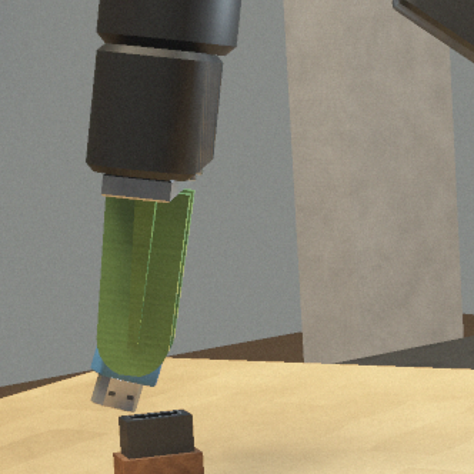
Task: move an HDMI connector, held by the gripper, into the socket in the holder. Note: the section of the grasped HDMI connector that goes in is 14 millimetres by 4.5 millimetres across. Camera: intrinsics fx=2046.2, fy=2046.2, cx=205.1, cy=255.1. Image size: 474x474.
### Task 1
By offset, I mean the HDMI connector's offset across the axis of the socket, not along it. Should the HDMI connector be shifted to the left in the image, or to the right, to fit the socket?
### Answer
It should be shifted to the right.
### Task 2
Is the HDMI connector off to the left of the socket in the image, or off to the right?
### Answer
It's off to the left.
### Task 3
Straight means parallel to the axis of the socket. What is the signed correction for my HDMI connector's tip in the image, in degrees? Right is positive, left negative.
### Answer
20°
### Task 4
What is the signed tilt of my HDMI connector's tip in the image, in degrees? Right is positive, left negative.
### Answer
-20°
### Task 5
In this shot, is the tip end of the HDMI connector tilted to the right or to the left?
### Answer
It's tilted to the left.
